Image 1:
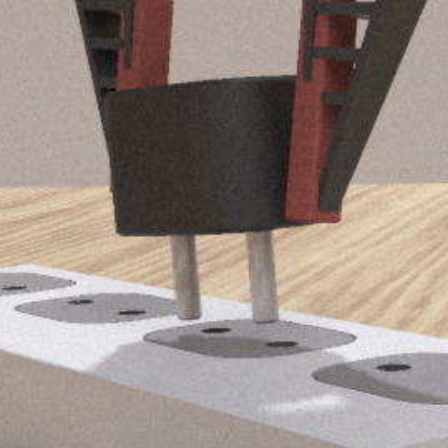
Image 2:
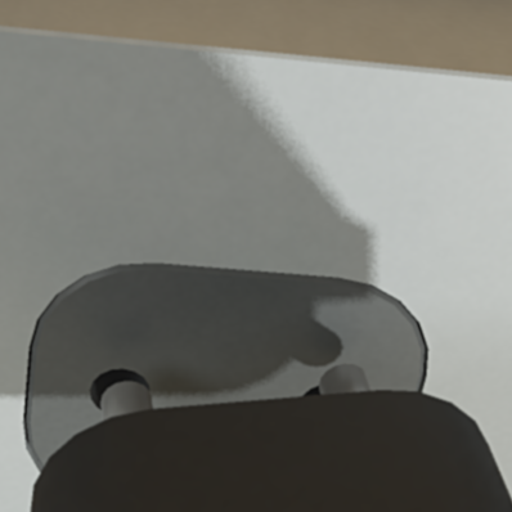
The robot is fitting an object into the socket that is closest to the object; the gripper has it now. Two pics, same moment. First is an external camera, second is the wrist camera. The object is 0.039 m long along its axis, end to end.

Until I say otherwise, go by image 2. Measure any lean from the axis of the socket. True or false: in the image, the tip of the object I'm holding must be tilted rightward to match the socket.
True
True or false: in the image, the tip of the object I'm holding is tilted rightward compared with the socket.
False
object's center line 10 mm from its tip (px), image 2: [251, 469]
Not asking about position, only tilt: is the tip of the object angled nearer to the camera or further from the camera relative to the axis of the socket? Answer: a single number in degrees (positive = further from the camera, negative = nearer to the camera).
-1
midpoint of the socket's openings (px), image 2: [224, 399]
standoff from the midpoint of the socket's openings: 3.3 mm
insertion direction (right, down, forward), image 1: [0.03, 0.99, 0.17]
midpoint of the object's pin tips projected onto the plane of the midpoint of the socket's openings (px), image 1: [227, 340]
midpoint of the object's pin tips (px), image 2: [235, 388]
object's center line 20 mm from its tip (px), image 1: [217, 200]
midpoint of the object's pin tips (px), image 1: [226, 320]
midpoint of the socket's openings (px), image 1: [248, 337]
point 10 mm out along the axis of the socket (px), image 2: [231, 477]
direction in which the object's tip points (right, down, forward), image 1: [0.08, 0.99, 0.11]
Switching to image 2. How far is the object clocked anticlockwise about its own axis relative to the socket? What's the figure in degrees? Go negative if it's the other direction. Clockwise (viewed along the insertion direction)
8
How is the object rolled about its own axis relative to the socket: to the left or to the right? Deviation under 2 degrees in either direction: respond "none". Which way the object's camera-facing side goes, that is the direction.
left
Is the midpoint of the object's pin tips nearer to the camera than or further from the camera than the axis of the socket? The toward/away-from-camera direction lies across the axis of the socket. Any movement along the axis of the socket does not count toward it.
nearer
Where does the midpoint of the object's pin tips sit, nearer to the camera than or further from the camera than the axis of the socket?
nearer
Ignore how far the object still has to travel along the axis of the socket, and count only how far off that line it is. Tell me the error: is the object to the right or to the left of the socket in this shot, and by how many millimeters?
To the right, 1.0 millimeters
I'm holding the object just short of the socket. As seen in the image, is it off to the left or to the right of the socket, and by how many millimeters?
To the right, 1.0 mm
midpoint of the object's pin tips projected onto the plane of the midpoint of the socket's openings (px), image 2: [232, 364]
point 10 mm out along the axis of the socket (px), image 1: [246, 278]
